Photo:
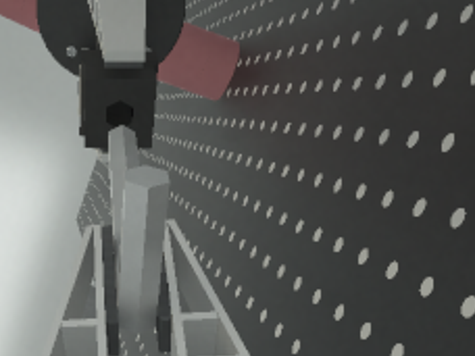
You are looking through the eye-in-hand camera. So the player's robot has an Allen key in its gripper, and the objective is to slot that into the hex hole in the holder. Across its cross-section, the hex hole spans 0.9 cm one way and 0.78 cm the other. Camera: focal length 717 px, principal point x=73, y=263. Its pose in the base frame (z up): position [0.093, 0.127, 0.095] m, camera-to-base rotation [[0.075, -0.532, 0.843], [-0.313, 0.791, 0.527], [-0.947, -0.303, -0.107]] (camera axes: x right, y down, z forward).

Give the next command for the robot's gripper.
It's lined up and straight, so guide it straight in.

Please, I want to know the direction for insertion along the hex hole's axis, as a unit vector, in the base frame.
[1.00, 0.00, 0.06]

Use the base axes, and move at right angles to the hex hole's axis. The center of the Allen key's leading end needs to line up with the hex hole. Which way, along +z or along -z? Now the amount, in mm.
-z, 0.2 mm

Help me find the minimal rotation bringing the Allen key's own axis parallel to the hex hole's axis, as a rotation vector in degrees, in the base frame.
[0, 0, 0]

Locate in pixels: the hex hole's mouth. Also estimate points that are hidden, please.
x=119, y=115

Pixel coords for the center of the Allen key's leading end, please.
x=121, y=138

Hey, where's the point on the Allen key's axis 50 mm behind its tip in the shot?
x=130, y=234

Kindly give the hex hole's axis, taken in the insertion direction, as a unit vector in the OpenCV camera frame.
[0.01, -0.55, 0.83]

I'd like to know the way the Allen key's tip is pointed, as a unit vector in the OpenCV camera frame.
[0.02, -0.55, 0.83]

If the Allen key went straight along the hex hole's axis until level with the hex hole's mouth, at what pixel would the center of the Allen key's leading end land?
x=119, y=114

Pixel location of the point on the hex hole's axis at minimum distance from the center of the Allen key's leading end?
x=122, y=138
